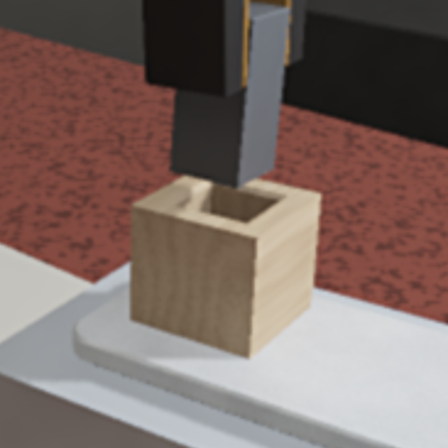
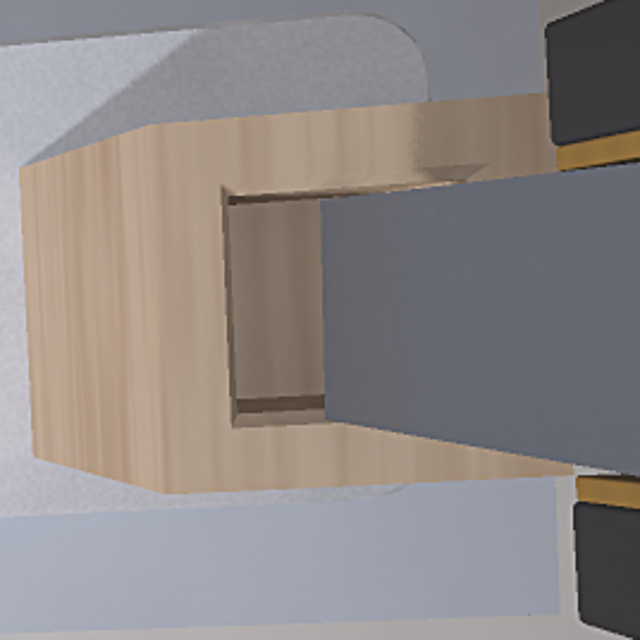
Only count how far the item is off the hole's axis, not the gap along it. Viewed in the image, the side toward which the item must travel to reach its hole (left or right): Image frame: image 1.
Right

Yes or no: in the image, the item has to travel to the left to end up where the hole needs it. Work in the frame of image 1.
No

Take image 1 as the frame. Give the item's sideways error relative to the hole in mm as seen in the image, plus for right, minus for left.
-2 mm

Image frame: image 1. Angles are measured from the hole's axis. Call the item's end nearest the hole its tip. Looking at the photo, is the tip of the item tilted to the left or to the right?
To the left.

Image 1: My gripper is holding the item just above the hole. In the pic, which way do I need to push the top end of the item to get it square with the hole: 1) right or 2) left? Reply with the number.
2

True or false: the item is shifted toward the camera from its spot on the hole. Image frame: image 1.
False

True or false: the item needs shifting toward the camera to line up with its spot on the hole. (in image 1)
True
